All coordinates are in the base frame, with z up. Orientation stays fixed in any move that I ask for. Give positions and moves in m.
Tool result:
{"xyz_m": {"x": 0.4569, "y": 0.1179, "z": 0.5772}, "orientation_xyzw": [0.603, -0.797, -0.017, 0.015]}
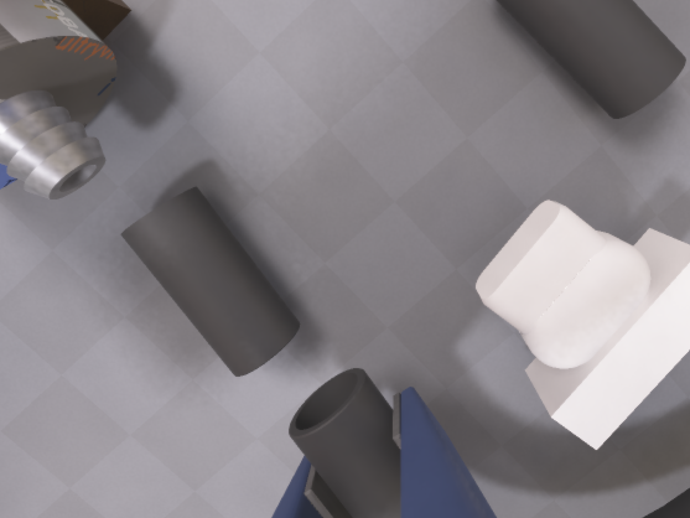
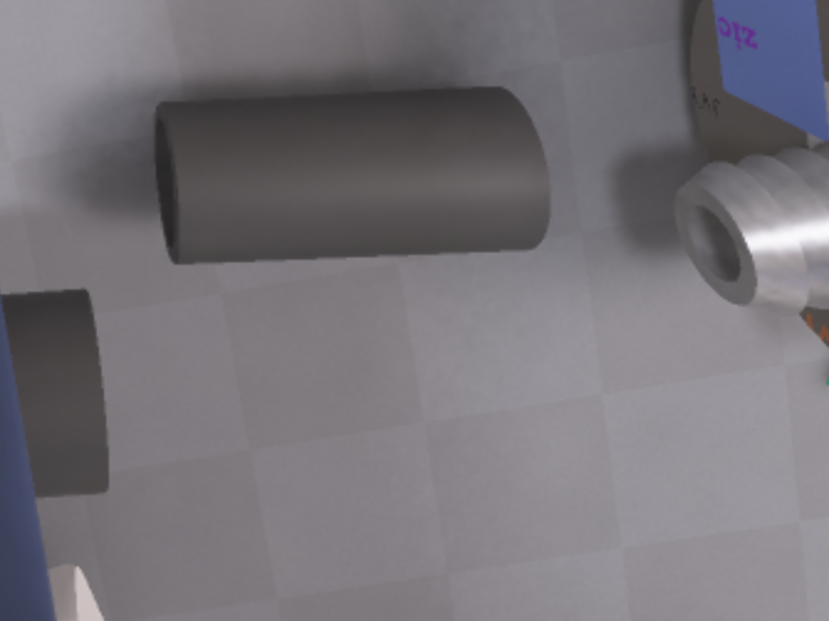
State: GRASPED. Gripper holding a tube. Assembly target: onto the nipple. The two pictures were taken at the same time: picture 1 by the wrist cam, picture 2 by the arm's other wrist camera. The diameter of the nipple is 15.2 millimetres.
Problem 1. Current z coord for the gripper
0.5772
